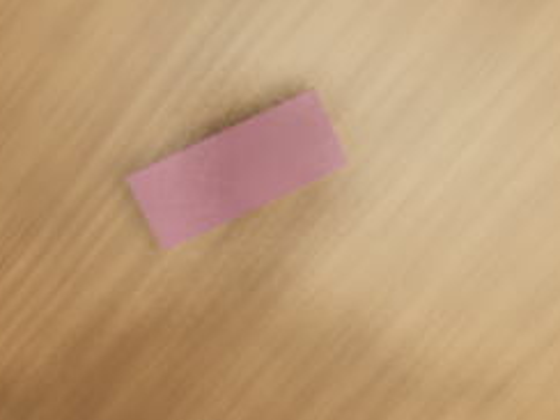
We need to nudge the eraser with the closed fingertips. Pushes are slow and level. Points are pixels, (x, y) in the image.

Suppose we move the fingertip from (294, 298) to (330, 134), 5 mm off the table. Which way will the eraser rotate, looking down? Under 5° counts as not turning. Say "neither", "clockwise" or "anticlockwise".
anticlockwise
